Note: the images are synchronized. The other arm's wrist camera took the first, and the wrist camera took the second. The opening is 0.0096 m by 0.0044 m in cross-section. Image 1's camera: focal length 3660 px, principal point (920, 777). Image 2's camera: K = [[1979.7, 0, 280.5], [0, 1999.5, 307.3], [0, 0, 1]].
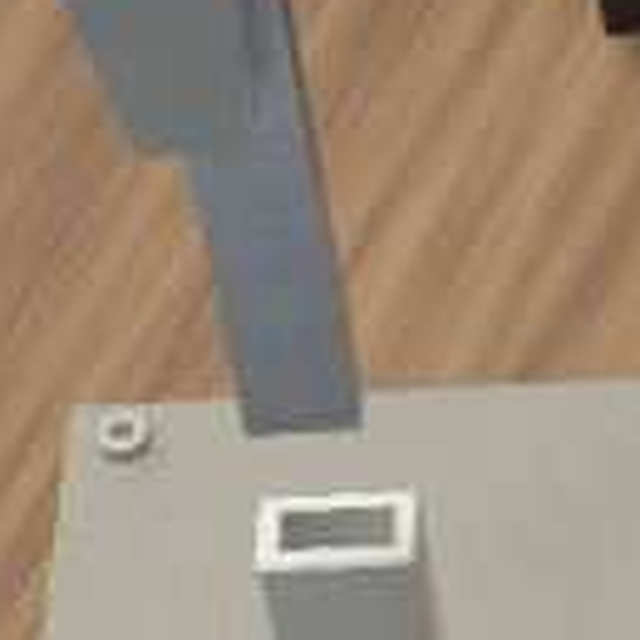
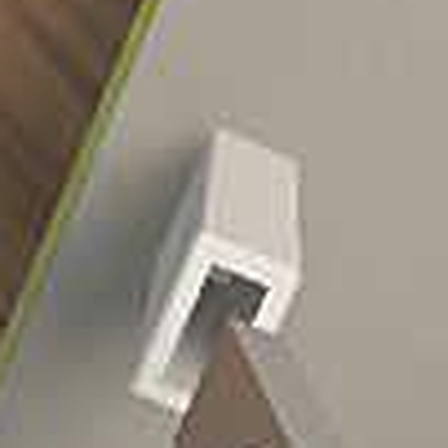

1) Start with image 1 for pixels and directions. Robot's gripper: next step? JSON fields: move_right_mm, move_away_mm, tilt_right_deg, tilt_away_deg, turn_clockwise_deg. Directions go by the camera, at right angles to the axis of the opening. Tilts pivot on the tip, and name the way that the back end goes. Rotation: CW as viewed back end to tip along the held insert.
{"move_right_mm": 0.6, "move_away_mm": -1.0, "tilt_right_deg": -1, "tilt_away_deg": -12, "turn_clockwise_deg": 0}
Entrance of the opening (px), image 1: (337, 528)
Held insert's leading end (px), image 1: (307, 424)
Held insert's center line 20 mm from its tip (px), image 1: (262, 205)
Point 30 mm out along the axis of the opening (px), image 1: (279, 260)
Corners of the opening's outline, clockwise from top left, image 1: (279, 510), (397, 504), (395, 545), (276, 551)
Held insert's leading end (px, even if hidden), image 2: (225, 385)
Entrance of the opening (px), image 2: (213, 335)
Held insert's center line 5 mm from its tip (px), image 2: (239, 416)
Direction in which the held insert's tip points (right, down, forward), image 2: [-0.20, -0.35, 0.92]
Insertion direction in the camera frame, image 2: [0.00, -0.30, 0.95]
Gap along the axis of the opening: 11.4 mm
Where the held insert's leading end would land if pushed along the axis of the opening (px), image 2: (230, 330)
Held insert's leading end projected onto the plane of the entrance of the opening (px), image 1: (328, 520)
